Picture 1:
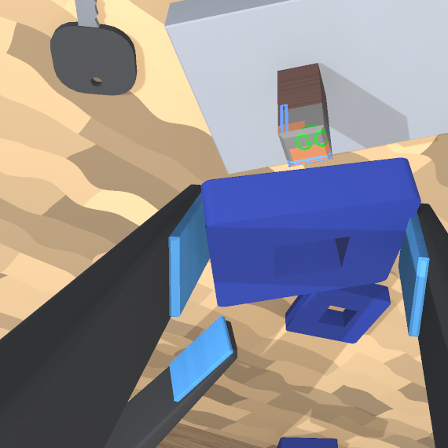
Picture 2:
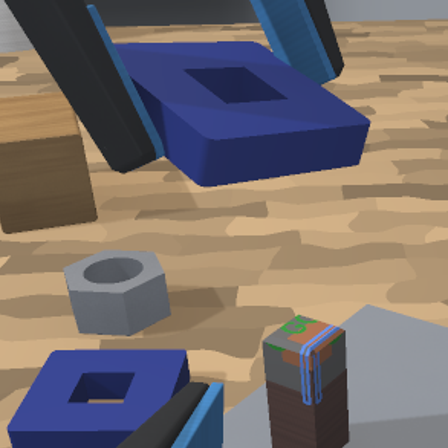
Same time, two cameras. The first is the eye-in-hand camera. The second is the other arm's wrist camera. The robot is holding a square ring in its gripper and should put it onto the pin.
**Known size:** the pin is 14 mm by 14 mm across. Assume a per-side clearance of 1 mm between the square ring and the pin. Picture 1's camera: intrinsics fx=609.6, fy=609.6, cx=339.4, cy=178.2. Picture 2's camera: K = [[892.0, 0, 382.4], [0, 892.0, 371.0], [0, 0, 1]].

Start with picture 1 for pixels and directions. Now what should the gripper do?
Swing the square ring's rear end 8° left and 15° to the near side, pivoting on its leading end. Turn it 15° counterclockwise, as seen from its rear end. Shift the square ring 0.2 cm right and 1.8 cm to the far side. Then guide it straight on.

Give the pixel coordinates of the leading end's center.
(302, 218)

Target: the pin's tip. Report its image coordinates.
(306, 149)

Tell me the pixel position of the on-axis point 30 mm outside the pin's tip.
(310, 223)

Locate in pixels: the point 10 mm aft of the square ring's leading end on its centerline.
(310, 257)

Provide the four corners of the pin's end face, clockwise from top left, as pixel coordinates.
(283, 138), (320, 131), (328, 159), (292, 166)

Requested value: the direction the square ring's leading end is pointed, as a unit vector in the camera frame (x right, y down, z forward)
[-0.21, -0.84, 0.51]

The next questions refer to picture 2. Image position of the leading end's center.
(227, 128)

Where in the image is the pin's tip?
(303, 330)

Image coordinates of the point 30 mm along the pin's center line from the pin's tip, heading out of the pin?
(295, 210)

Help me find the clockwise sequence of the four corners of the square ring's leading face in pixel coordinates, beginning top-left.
(86, 90), (248, 81), (363, 165), (200, 189)

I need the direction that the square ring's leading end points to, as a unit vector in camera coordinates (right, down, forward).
[-0.27, 0.77, 0.58]

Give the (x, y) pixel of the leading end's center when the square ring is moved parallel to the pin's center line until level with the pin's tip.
(246, 309)

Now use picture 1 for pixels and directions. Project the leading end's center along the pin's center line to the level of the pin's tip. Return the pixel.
(296, 101)

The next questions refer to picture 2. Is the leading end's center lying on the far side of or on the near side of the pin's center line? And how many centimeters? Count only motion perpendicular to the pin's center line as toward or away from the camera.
Far side, 1.2 cm

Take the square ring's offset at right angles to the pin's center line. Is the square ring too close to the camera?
No.
